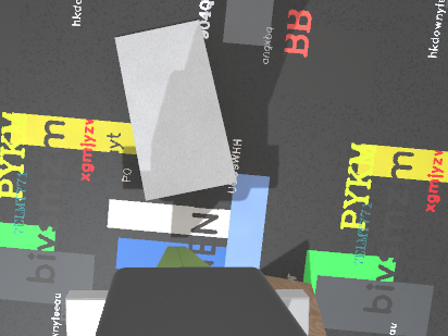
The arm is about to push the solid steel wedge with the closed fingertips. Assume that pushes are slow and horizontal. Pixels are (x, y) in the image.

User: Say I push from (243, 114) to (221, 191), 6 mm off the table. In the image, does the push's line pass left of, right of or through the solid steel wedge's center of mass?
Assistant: Right of it

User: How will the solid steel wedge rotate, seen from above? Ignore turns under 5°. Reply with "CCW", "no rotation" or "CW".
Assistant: CW
